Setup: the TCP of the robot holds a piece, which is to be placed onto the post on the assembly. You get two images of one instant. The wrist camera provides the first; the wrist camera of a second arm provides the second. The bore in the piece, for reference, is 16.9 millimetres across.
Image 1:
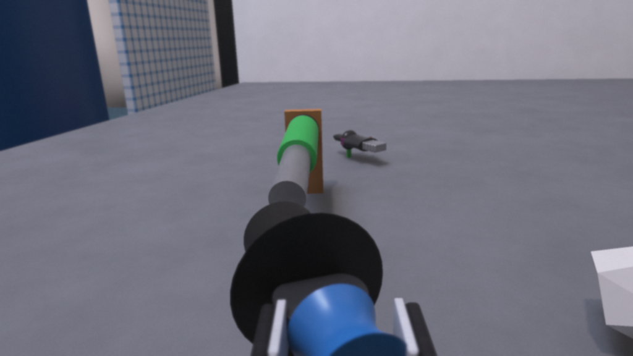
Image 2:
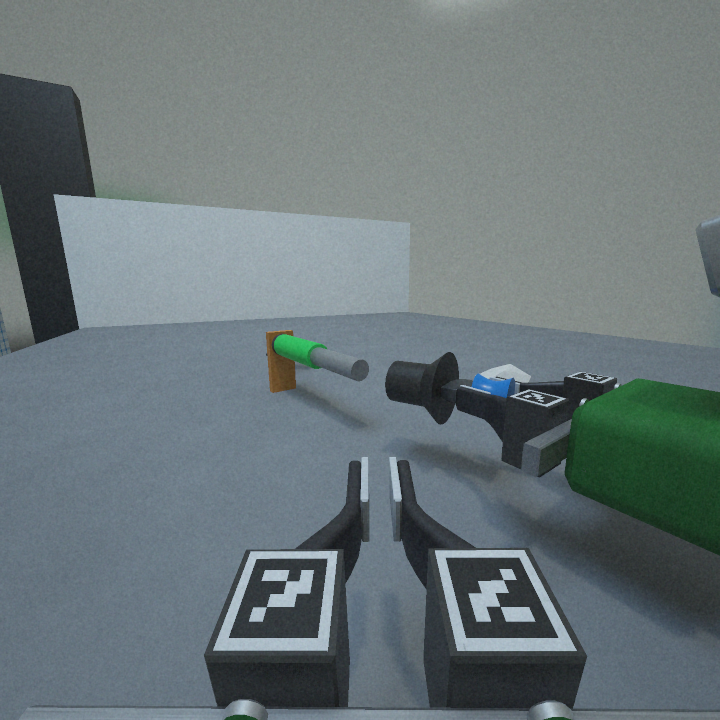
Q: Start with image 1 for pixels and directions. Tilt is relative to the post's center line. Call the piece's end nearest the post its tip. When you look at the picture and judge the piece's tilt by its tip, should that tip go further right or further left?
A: The tip should go further right.
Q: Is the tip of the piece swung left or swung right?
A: It's swung left.
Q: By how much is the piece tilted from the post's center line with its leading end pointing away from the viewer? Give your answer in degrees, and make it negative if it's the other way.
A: 6.2
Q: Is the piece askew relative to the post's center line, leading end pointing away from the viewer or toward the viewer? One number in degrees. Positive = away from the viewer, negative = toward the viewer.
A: 6.2
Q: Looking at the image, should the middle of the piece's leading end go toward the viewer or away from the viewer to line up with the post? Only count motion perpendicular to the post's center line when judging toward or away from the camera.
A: Away
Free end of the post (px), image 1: (287, 198)
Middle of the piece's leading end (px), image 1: (281, 236)
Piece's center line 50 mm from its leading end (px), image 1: (330, 322)
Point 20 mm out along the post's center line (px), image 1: (282, 217)
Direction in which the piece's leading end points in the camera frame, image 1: [-0.31, -0.27, 0.91]
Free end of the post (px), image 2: (360, 370)
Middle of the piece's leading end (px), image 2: (395, 380)
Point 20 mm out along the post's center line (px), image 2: (377, 376)
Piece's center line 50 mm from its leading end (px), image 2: (473, 392)
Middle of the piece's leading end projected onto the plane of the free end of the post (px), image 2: (361, 369)
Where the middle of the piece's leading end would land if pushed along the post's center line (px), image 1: (289, 197)
